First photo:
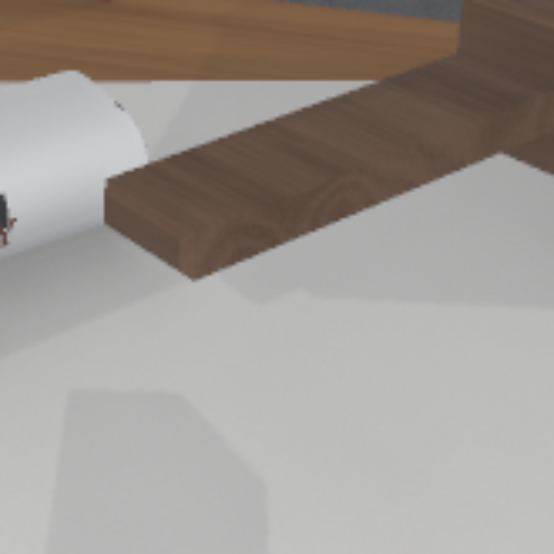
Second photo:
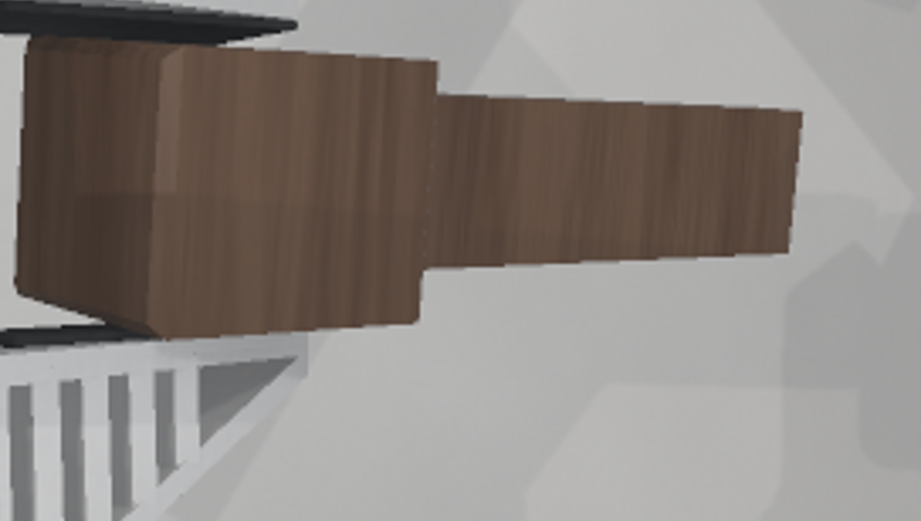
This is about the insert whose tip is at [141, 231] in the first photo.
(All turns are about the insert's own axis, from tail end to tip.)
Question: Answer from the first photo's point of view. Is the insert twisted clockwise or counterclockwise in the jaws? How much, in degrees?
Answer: 9° counterclockwise

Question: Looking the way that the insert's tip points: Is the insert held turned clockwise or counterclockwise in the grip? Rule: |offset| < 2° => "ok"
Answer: Clockwise
